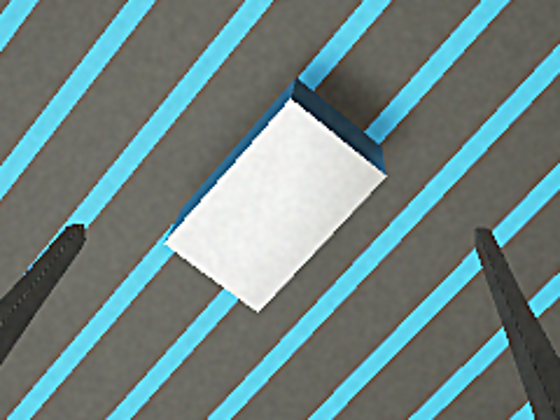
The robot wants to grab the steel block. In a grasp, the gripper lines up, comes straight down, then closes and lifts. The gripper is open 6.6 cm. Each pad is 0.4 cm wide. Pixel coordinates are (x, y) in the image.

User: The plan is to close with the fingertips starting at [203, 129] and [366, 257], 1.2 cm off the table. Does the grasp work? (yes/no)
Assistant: yes
